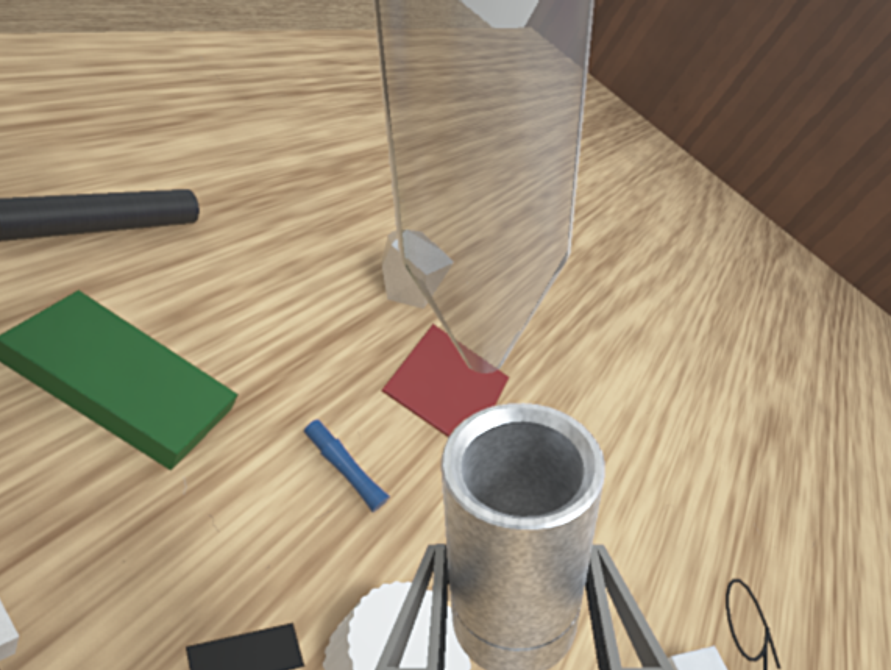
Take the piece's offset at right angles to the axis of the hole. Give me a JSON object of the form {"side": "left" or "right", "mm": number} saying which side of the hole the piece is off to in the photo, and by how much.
{"side": "left", "mm": 5.3}
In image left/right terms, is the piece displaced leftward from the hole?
Yes
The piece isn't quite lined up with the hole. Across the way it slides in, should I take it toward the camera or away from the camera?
away
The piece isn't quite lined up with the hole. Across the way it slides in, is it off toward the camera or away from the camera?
toward
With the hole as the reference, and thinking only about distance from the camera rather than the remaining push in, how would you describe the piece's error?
Closer to the camera than the target
